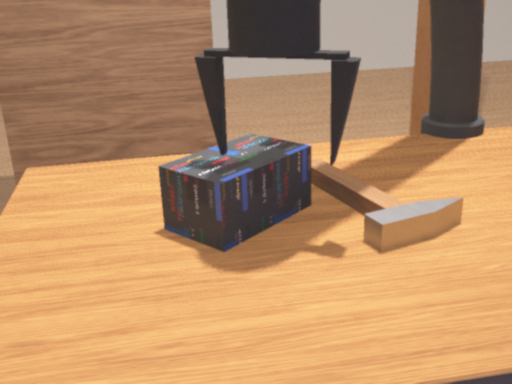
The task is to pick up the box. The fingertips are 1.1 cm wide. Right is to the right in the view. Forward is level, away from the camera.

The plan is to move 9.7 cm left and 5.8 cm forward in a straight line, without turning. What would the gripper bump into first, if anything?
Nothing
